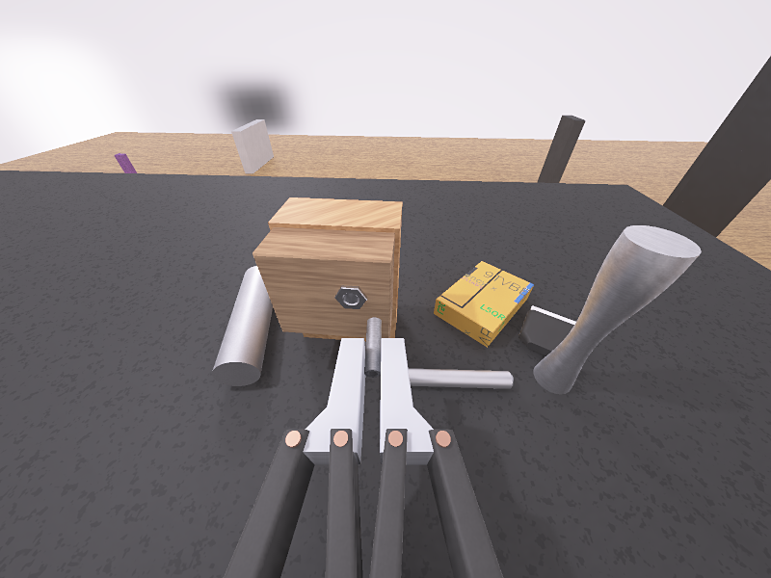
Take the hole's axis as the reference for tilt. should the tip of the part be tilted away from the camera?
yes
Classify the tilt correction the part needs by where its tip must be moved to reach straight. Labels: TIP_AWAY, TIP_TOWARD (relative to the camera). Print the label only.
TIP_AWAY
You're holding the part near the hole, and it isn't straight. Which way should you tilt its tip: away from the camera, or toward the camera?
away
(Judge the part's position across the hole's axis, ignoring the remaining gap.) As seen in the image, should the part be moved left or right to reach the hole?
Left
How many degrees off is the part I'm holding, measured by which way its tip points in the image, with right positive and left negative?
-6°
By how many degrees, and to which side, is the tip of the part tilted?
6° to the left
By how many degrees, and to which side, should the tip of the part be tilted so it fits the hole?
6° to the right
